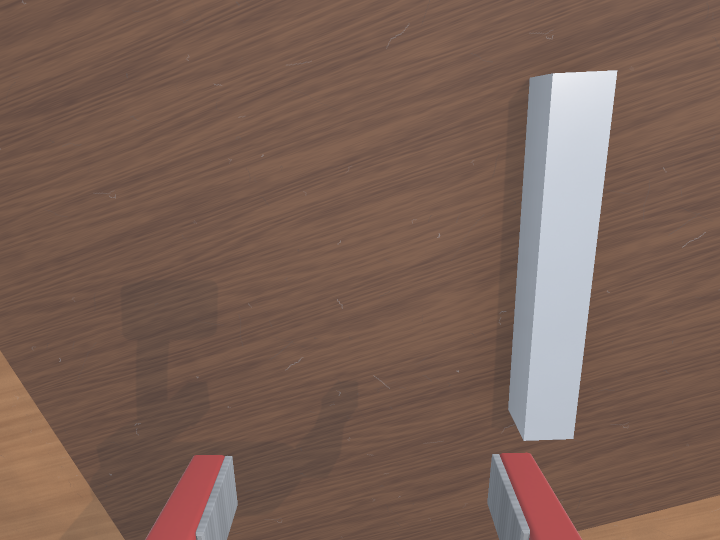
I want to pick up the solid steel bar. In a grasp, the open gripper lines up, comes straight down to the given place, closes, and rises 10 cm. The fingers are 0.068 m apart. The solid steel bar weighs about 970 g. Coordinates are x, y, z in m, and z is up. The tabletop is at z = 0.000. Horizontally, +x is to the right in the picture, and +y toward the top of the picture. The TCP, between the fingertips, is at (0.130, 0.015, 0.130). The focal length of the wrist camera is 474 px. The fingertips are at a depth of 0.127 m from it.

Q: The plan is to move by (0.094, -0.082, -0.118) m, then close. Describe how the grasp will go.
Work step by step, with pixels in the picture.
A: Open fingertips: (467, 442) and (588, 441)
Their height above the table: 0.012 m
Way in: clear.
Between the pads: nothing. They close 0.005 m to the side of it.
Answer: The fingers miss it, and close on air.

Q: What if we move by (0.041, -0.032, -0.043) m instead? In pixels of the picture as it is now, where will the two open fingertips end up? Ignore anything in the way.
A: (380, 462) and (561, 461)

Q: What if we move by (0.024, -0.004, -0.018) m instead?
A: (329, 446) and (551, 445)

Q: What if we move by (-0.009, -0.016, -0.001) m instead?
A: (207, 521) and (449, 520)

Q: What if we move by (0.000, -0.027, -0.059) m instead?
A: (277, 425) and (445, 424)

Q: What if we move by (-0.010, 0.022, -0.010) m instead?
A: (202, 386) and (451, 384)

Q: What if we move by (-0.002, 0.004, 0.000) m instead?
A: (225, 467) and (482, 465)
